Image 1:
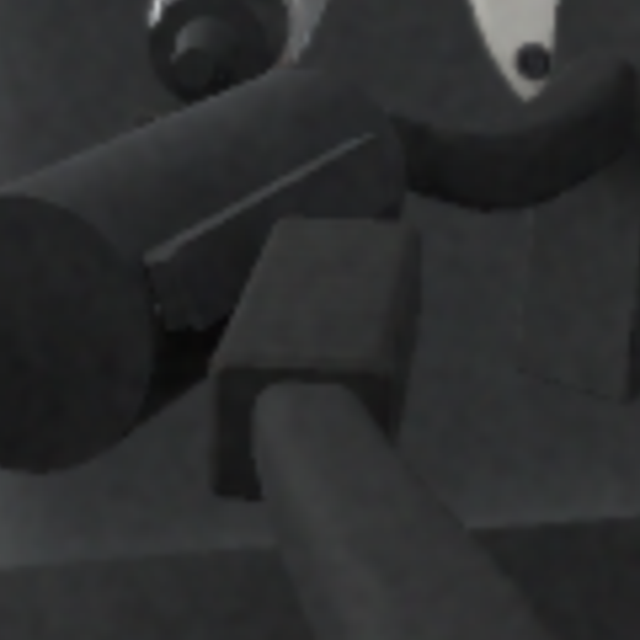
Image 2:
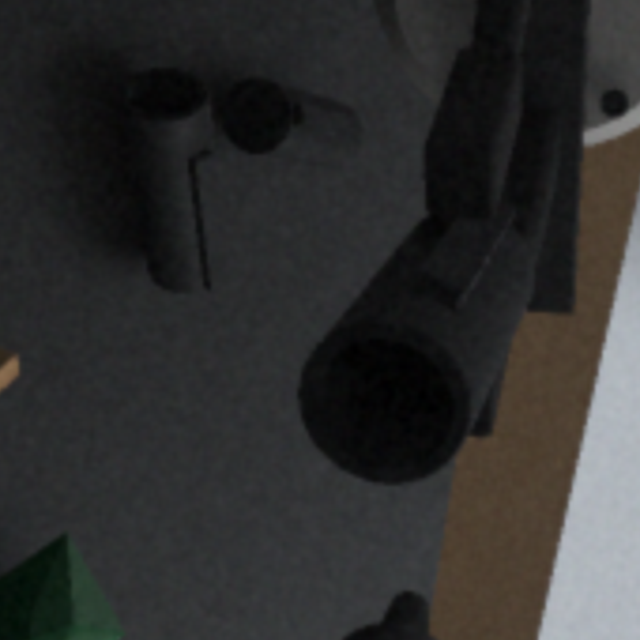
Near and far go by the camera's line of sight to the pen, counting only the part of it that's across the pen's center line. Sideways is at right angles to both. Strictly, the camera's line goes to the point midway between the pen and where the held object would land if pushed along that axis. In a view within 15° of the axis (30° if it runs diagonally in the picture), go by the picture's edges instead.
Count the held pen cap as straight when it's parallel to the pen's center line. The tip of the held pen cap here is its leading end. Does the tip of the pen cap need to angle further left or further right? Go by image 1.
Further left
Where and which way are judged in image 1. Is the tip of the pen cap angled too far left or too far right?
Too far right
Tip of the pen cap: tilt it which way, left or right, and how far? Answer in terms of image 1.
14° to the left
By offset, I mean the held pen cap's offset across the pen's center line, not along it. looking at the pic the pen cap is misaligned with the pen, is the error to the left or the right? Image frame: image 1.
to the right
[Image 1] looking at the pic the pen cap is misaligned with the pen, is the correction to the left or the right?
to the left
